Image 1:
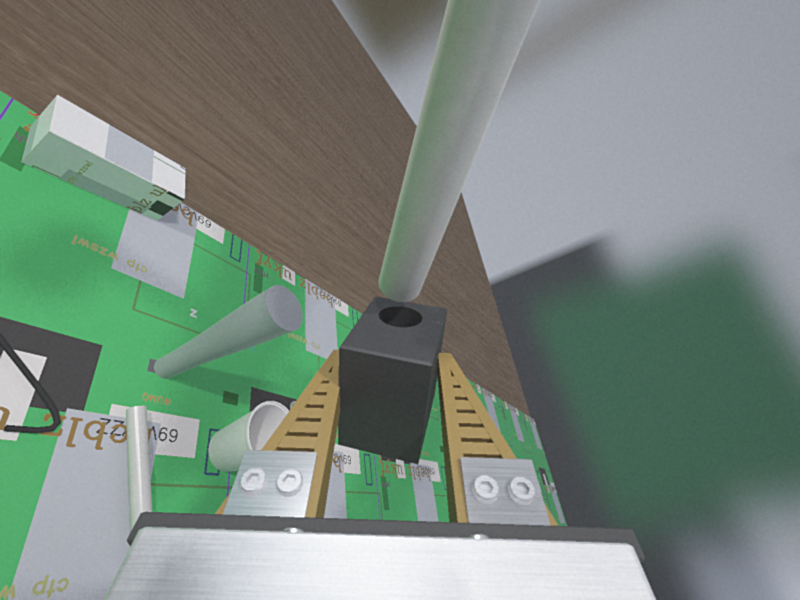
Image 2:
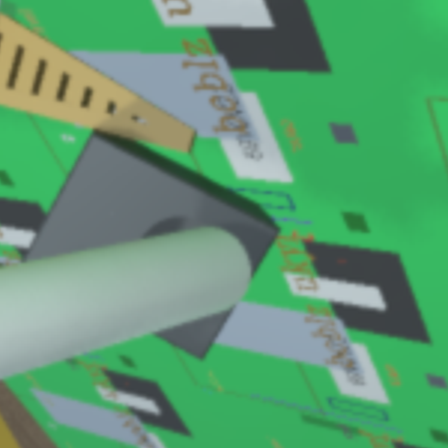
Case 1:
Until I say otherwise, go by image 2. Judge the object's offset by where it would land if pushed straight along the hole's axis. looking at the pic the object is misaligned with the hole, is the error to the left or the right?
to the right
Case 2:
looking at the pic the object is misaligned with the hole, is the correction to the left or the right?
to the left
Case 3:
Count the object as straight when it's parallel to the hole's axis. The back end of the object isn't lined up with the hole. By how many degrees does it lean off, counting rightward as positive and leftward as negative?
-31°
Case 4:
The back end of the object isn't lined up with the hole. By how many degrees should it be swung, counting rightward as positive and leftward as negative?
+31°
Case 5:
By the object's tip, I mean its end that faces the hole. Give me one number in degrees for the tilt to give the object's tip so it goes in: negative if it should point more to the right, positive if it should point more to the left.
+31°
